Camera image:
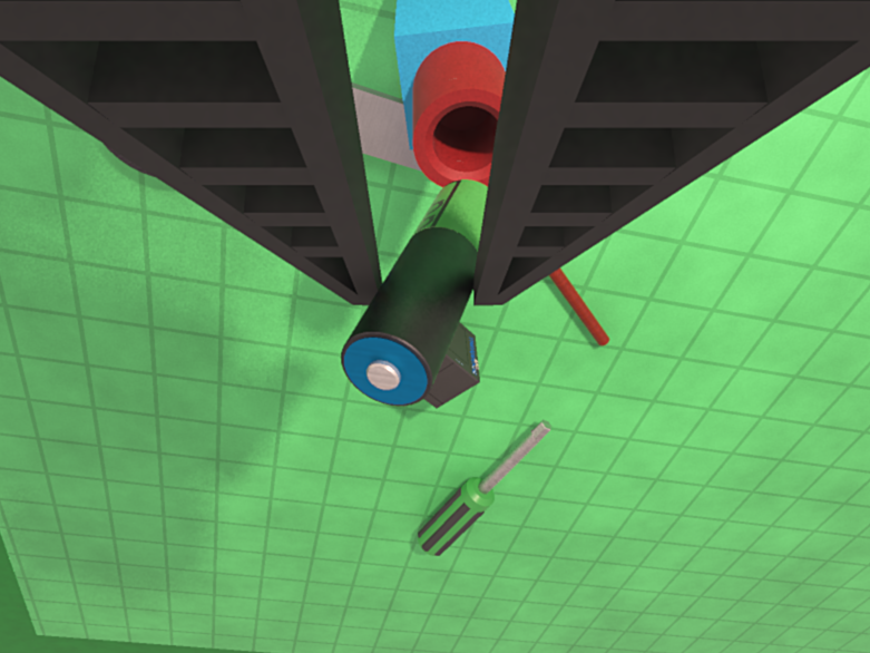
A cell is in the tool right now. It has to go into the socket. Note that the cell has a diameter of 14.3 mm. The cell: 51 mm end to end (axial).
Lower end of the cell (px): x=468, y=210
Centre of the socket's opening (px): x=468, y=143
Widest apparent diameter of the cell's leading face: 70 px
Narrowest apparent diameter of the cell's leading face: 60 px
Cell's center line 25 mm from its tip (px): x=433, y=278
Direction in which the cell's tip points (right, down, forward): [0.29, -0.59, 0.76]
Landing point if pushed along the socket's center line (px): x=463, y=168
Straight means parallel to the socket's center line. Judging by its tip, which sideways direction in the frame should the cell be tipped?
Left
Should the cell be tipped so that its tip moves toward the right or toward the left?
Its tip should move toward the left.
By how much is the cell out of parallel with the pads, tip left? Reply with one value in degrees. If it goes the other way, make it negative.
-17
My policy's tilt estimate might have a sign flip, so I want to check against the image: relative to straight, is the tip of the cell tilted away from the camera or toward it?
The tip is tilted away from the camera.
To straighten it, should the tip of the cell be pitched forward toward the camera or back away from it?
The tip should be pitched forward toward the camera.
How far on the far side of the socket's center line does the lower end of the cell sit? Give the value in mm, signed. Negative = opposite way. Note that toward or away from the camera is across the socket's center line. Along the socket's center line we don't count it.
5.8
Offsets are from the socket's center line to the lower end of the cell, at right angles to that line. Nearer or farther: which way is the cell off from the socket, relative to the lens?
Farther
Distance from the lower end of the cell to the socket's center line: 6.1 mm
